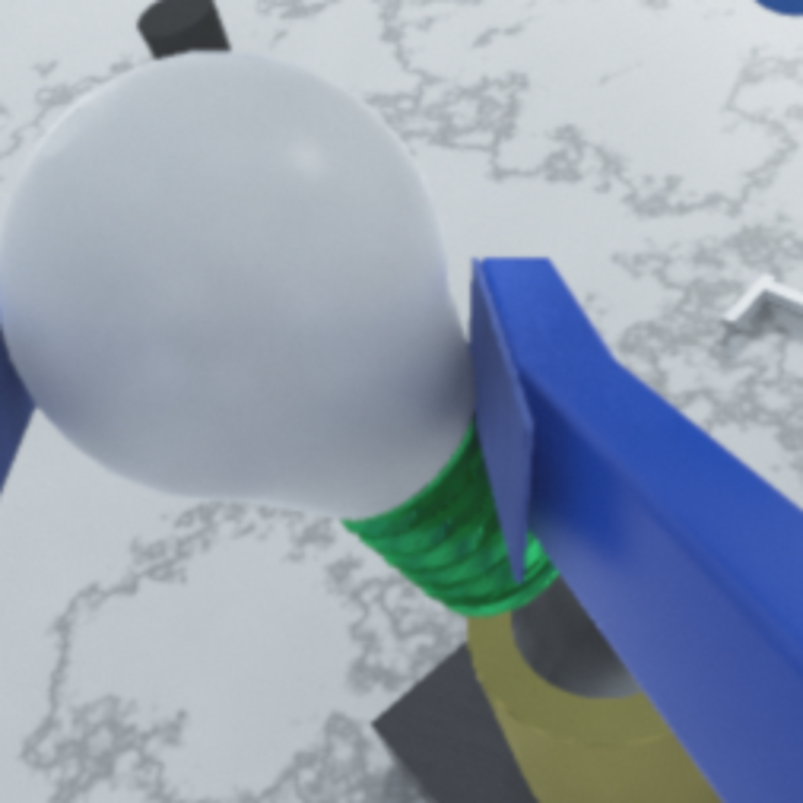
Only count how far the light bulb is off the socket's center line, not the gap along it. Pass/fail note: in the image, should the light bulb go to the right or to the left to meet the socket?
To the right
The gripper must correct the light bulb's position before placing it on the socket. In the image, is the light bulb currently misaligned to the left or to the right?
To the left
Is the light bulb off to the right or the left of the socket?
It's off to the left.
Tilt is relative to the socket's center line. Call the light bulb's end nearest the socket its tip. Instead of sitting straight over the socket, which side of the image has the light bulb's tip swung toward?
Right
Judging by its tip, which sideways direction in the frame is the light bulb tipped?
Right
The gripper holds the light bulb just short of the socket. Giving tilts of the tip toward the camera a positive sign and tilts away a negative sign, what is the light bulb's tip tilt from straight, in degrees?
+5°
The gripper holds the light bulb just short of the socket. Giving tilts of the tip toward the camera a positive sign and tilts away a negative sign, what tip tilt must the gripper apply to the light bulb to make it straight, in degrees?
-5°
